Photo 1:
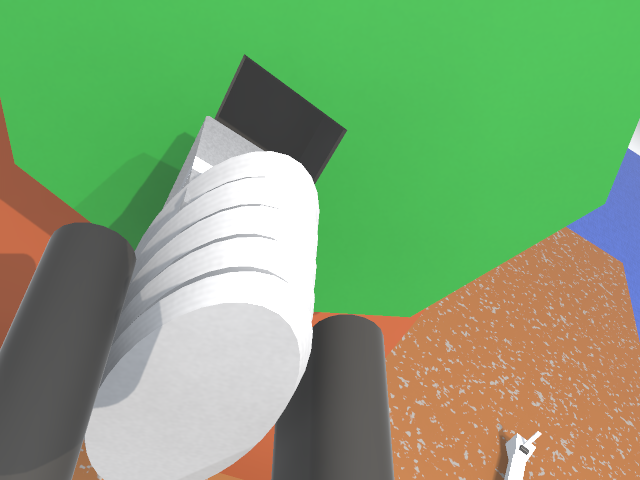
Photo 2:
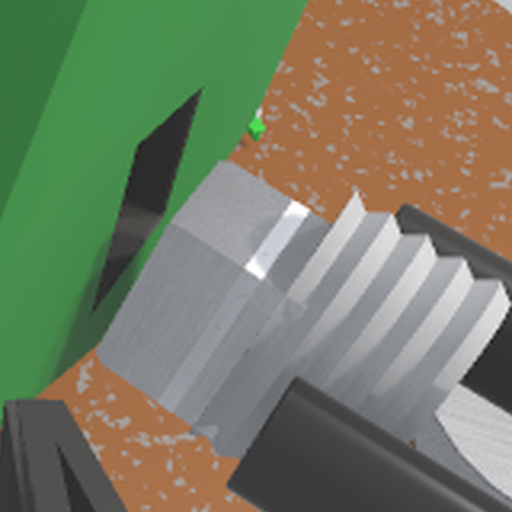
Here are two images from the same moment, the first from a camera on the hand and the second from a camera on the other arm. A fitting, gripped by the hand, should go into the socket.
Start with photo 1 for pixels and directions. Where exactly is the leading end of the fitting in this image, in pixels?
(224, 207)
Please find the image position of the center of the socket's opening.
(256, 170)
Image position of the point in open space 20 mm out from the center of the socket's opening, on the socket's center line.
(246, 244)
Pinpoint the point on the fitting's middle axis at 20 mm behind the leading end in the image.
(205, 302)
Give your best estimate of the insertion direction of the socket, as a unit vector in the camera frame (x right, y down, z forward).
[-0.01, -0.60, 0.80]
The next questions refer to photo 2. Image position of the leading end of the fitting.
(160, 251)
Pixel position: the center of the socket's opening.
(148, 193)
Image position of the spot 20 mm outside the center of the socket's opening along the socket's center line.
(284, 267)
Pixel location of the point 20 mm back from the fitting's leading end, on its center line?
(290, 337)
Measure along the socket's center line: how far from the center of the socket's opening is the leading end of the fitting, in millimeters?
4.6 mm
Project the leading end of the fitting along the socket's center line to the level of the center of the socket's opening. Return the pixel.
(130, 234)
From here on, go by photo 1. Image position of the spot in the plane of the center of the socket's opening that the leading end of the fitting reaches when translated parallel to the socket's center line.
(227, 191)
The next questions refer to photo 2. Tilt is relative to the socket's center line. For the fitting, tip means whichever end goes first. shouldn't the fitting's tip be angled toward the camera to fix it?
no
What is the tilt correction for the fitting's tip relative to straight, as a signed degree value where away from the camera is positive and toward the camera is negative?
+7°
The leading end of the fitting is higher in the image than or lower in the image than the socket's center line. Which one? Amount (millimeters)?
6.0 mm lower
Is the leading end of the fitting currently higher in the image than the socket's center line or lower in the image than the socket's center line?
Lower
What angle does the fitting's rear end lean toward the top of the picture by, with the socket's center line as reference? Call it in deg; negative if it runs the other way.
-4
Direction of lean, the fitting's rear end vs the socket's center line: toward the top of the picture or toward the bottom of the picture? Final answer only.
Down
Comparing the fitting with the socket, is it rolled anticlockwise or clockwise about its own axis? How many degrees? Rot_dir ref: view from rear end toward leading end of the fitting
0°
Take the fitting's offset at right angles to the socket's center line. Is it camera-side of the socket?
No.
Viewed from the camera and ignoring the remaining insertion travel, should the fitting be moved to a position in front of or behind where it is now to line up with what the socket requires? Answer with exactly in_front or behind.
in_front
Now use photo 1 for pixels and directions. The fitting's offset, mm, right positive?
-4.1 mm
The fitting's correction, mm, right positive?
4.1 mm
